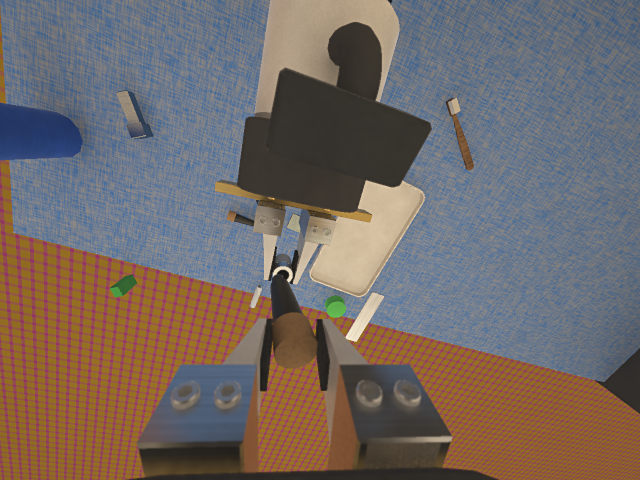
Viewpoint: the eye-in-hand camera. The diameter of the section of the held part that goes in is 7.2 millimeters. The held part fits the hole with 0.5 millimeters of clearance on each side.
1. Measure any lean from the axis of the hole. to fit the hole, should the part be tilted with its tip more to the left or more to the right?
right
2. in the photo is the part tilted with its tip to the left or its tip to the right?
left
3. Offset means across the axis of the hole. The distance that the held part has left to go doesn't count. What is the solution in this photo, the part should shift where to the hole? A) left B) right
B
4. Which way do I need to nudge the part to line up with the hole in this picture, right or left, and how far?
Right, 3.1 mm
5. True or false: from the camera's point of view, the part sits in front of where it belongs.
True
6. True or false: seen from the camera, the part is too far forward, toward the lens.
True
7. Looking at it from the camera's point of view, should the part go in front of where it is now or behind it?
behind
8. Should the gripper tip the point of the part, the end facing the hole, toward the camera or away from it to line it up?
Away from it
